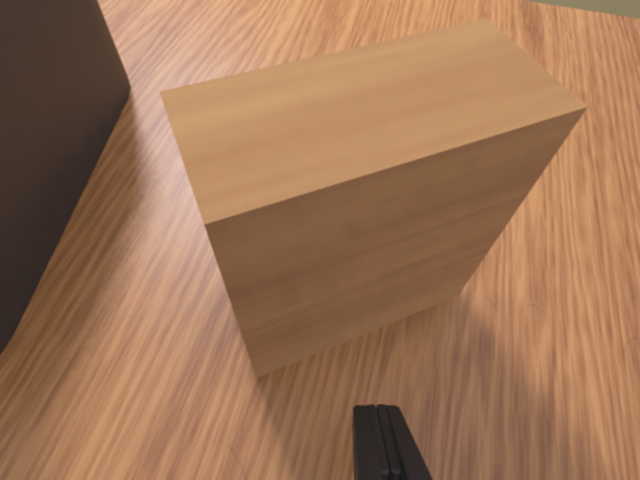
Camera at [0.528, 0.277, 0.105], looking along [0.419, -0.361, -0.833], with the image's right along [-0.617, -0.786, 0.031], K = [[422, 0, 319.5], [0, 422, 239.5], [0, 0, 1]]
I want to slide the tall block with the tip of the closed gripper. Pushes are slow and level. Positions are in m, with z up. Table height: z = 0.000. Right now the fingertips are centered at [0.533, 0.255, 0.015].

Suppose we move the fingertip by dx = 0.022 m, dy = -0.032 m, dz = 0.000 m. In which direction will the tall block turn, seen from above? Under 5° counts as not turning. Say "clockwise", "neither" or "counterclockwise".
counterclockwise
